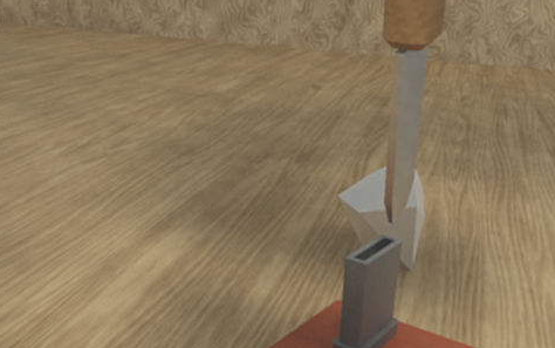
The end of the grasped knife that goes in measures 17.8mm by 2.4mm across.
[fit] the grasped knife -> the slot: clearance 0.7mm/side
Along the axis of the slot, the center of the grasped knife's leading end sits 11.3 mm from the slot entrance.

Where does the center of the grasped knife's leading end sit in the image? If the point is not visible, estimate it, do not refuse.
(397, 214)

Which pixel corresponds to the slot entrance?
(374, 248)

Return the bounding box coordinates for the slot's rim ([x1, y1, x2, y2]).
[353, 237, 394, 260]

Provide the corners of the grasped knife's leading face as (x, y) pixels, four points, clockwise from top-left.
(402, 205), (406, 206), (392, 223), (388, 222)

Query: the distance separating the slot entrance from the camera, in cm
18.9 cm

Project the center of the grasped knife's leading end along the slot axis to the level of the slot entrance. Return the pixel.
(393, 249)

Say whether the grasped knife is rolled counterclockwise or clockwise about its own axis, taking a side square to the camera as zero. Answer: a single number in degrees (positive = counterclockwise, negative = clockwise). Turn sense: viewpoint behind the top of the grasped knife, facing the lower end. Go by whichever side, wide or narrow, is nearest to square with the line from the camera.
-19.3

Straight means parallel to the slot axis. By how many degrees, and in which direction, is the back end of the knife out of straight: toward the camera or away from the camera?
10.0°, toward the camera

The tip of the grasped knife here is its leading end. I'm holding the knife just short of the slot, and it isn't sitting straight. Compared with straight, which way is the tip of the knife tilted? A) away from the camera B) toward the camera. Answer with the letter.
A

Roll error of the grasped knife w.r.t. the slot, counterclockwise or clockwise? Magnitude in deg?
6.5 degrees counterclockwise

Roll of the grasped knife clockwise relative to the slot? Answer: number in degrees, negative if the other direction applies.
-6.5

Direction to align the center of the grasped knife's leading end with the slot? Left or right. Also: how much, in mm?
5.7 mm left

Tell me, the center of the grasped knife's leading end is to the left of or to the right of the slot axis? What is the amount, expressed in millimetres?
5.7 mm right

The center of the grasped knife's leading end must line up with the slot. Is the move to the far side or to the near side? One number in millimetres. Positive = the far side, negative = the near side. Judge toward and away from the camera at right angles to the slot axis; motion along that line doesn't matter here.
-0.9

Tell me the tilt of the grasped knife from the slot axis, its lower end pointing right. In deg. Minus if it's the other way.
1.8

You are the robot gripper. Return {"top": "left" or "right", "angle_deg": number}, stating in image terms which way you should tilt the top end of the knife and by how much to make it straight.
{"top": "right", "angle_deg": 1.8}
